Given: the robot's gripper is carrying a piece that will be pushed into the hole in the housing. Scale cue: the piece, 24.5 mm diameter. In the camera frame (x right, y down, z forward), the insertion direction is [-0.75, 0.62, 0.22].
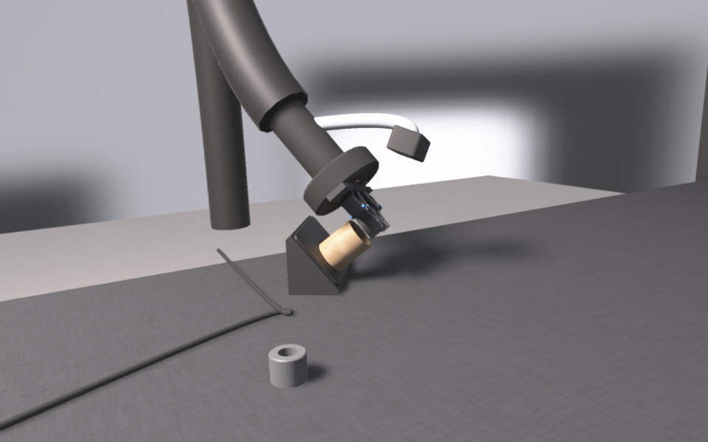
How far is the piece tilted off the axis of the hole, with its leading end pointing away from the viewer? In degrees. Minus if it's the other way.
-6
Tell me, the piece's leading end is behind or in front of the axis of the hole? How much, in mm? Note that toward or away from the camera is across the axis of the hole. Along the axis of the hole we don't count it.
Can't tell exactly from this view: somewhere between 13 mm in front and 5 mm behind. I'd look again from closer, or from another side.
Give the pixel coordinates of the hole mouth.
(360, 233)
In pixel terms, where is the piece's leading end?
(364, 229)
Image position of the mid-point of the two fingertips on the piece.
(382, 229)
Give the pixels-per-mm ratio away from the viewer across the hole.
0.2
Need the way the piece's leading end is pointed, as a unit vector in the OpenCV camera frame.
[-0.77, 0.63, 0.11]
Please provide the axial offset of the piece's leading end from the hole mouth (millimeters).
7 mm
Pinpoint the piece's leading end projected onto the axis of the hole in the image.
(365, 228)
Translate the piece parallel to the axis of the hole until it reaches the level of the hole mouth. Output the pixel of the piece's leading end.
(358, 233)
